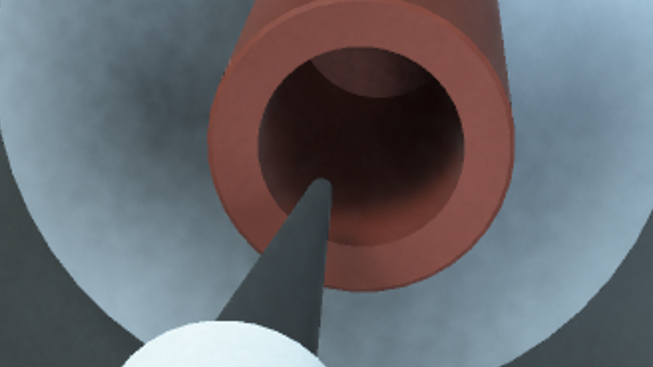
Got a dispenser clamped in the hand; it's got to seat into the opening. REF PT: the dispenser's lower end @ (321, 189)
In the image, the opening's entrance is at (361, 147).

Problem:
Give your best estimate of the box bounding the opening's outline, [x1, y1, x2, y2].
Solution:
[258, 47, 463, 245]
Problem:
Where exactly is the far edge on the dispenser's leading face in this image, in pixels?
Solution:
(319, 200)
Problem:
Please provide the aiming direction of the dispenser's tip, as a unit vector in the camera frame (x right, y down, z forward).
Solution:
[0.05, -0.28, 0.96]
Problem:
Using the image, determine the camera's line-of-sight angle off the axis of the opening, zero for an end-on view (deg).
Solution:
16°
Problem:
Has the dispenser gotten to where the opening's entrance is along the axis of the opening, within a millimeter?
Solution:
Yes
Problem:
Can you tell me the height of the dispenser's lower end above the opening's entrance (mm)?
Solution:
0.2 mm
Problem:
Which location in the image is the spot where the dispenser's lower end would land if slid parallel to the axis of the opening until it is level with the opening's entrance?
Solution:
(321, 188)
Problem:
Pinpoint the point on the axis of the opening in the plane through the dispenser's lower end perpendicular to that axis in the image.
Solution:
(361, 148)
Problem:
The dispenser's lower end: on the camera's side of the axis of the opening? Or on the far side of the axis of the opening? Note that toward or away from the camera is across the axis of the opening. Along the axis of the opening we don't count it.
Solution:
Far side
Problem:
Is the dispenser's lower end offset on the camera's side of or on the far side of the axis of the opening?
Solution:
Far side
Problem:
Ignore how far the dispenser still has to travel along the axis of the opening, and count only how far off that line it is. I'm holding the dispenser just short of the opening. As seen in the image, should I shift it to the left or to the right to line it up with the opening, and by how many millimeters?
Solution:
To the right, 2.5 mm
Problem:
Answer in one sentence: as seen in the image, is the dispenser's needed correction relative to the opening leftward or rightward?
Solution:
Its needed correction is rightward.
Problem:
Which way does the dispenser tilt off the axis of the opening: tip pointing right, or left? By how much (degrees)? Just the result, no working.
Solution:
Right, 3°
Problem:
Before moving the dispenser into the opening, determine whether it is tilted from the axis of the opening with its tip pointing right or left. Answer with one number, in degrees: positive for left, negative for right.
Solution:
-3
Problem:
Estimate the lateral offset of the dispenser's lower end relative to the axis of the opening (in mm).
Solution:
4.5 mm
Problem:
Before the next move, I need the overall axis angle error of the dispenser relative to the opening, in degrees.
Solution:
3°
